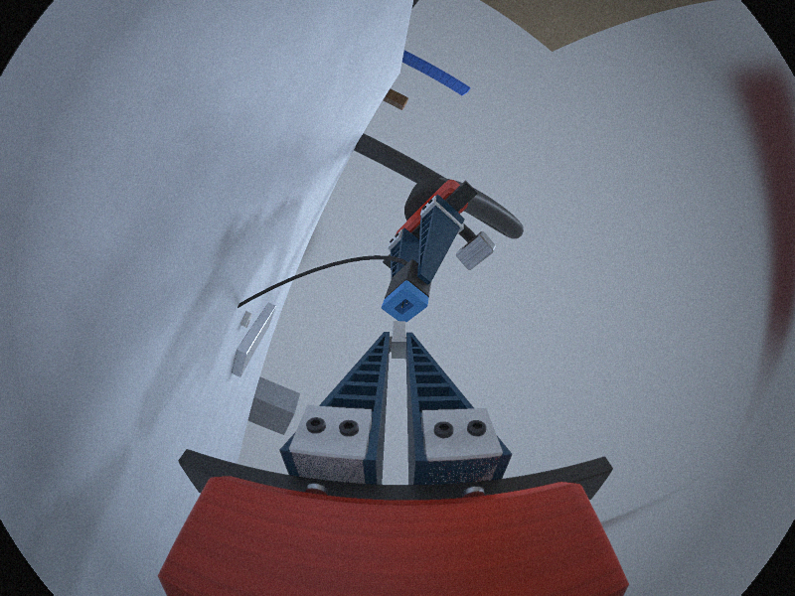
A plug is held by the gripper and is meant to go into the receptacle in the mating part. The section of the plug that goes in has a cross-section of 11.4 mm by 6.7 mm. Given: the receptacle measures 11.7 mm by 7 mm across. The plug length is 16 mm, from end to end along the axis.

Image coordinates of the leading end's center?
x=399, y=328

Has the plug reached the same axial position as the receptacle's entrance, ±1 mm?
No

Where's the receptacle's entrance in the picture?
x=403, y=307

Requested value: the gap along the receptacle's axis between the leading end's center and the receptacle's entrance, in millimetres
22

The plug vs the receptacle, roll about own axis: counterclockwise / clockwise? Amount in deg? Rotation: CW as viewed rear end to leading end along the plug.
39° counterclockwise

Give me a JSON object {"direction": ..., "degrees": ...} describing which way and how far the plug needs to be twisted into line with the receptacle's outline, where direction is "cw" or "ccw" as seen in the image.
{"direction": "cw", "degrees": 39}

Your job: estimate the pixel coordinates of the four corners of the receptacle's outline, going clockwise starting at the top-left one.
x=393, y=308, x=405, y=298, x=414, y=305, x=402, y=314

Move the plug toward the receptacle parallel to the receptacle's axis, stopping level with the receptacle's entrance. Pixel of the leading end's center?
x=405, y=302

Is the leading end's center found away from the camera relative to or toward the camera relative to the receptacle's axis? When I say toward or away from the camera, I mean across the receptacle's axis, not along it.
Toward

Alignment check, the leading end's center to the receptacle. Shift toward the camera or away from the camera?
Away

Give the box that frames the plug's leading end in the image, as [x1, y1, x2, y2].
[392, 320, 405, 335]

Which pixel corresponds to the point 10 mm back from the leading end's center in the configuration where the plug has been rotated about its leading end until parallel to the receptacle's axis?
x=395, y=342

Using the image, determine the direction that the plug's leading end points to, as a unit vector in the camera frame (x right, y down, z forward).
[0.01, -0.62, 0.79]

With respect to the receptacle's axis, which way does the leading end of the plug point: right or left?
Left

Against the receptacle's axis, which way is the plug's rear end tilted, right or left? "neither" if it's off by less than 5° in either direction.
Right

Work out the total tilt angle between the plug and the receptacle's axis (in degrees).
10
